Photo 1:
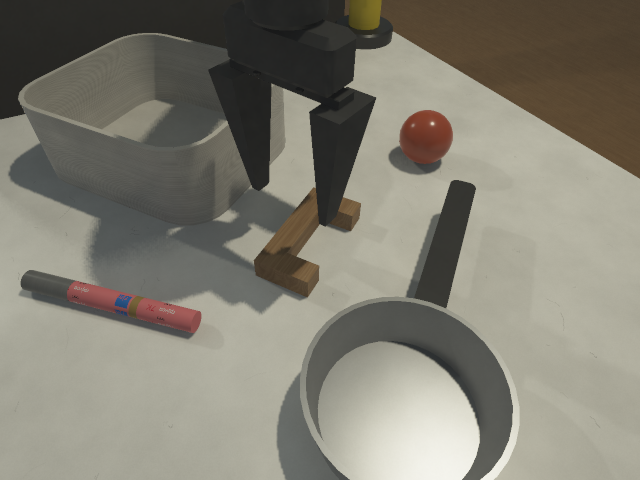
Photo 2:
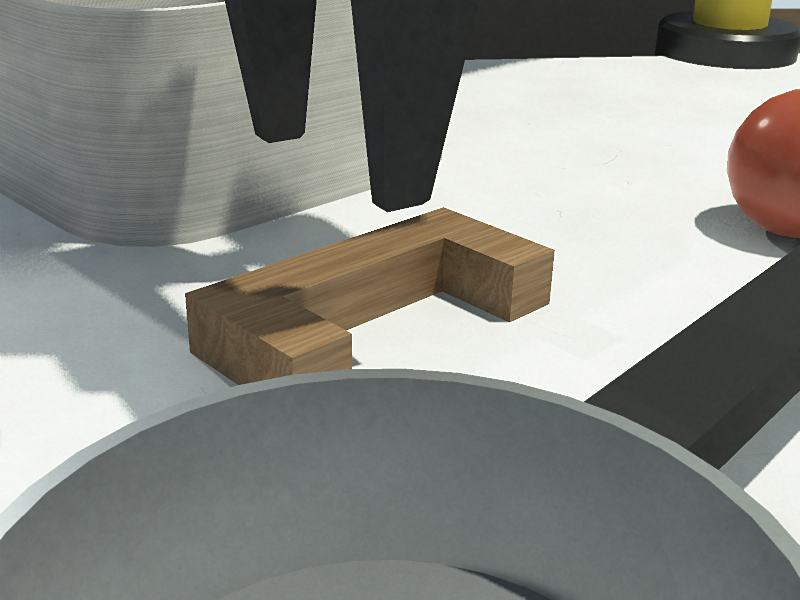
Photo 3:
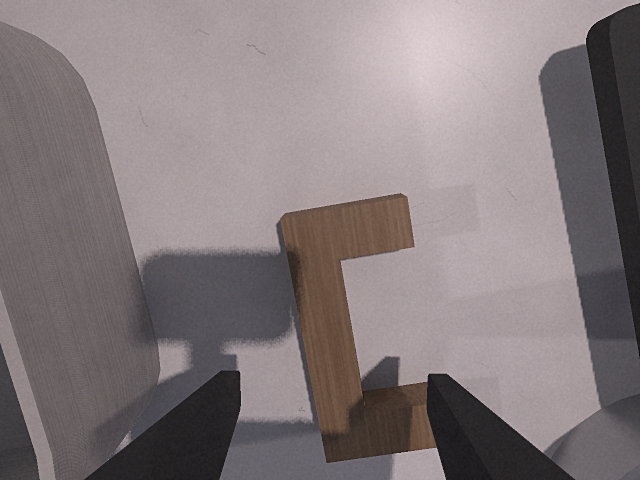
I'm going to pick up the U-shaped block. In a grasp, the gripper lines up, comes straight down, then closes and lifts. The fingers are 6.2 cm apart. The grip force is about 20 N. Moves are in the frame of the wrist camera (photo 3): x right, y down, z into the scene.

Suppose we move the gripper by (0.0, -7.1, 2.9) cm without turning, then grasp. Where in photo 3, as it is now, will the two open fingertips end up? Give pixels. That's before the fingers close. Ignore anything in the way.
(251, 184) and (409, 185)

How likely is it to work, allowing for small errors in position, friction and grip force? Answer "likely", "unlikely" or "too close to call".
unlikely
